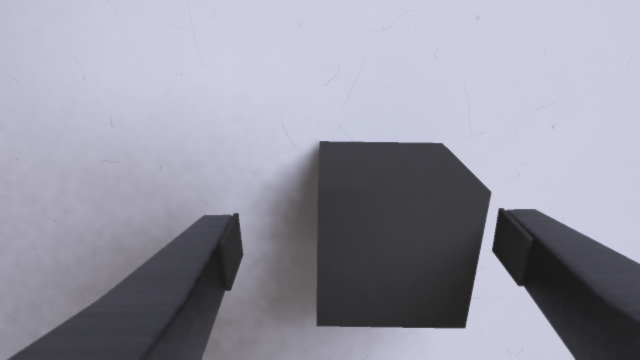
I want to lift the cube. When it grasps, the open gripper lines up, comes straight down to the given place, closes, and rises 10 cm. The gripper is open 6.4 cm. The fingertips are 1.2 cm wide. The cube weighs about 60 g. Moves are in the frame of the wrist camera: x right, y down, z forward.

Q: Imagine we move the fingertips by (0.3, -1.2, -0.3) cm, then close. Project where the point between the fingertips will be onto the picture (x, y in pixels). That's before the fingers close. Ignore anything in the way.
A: (380, 184)

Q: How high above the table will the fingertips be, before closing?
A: 3.6 cm

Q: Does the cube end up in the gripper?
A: Yes
